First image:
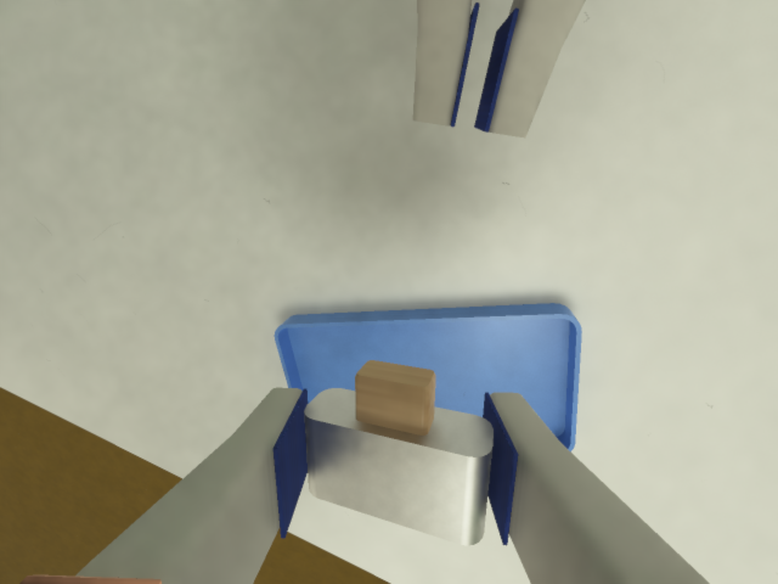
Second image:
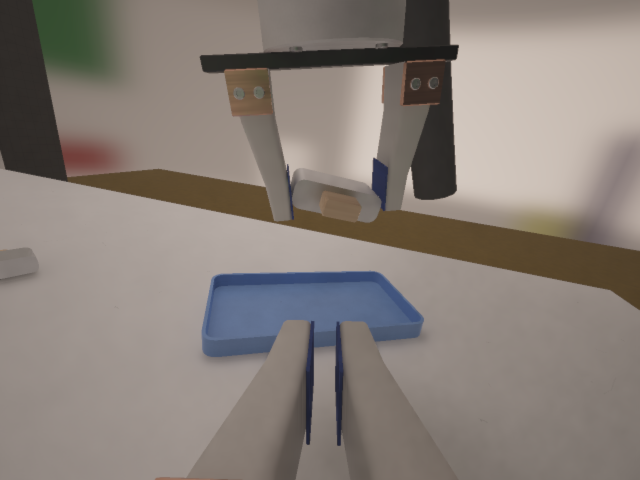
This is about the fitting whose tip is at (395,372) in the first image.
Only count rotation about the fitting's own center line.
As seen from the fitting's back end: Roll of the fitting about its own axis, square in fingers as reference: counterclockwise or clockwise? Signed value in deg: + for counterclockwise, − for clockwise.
18
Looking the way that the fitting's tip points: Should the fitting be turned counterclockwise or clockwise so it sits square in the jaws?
Clockwise
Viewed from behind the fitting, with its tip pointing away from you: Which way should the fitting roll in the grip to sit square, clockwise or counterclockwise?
Clockwise
